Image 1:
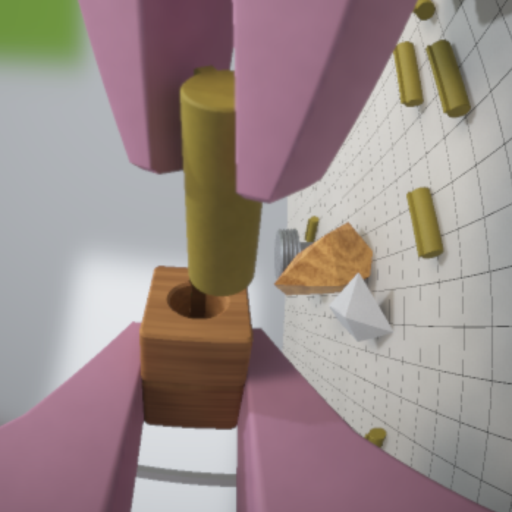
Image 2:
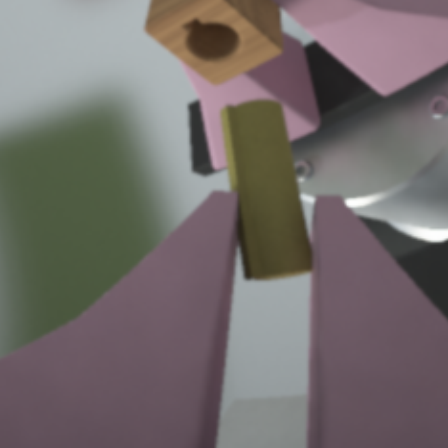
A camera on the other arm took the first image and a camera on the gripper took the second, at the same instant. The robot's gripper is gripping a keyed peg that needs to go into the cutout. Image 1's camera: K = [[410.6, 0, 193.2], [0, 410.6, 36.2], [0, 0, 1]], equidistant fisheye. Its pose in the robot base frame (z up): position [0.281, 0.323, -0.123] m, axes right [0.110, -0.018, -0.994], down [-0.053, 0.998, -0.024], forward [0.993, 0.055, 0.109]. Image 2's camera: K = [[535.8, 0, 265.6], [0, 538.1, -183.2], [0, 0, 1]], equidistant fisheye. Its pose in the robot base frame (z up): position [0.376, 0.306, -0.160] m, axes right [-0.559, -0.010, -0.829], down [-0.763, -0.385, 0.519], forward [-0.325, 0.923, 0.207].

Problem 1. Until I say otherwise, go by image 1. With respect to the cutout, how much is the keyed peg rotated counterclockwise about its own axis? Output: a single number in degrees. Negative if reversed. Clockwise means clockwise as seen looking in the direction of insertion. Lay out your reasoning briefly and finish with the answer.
Across its tip, its midline runs from [190, 281] to [250, 261]
Matched to the cutout, that would run from [188, 271] to [254, 271]
So it's rolled about 24° counterclockwise
=> 24
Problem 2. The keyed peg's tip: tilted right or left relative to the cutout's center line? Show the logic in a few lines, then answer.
Tip at [221, 271]
20 mm back along its center line: [225, 134]
If it were straight, that would be at [232, 112]
The difference has a component of 7.6 px left
At about 10.29 px/mm, that's 7.6 / 10.29 = 0.7 mm
Its rear end leans asin(0.7 / 20) = 2° that way, so its tip points right
=> Right
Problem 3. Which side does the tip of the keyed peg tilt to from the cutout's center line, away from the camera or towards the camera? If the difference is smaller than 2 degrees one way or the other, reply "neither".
Away
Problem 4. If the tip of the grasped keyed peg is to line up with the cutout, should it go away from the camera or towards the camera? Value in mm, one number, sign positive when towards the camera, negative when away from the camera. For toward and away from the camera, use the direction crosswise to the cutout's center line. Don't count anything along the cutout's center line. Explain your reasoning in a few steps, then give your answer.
Image 1: tip at [221, 271], cutout at [198, 299]
Image 2: tip at [255, 109], cutout at [214, 42]
Let g be the gap along the axis, d the offset away from image 1's camera, and s the offset to the right in image 1
s ≈ 2.7 mm
In image 1 it looks 3.5 mm out along the axis: 0.77 g + 0.64 d - 0.02 s = 3.5
In image 2 it looks 9.4 mm out along the axis: 0.72 g - 0.51 d - 0.46 s = 9.4
Solving: g = 10.1 mm, d = -6.6 mm
=> -6.6
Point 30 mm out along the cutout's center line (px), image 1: [208, 99]
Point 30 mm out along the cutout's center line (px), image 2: [203, 220]
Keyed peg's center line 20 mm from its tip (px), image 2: [278, 242]
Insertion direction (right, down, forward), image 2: [-0.03, -0.38, 0.93]
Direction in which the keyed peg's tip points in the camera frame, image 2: [-0.16, -0.58, 0.80]
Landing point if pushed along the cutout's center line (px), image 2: [254, 58]
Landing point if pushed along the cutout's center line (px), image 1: [216, 330]
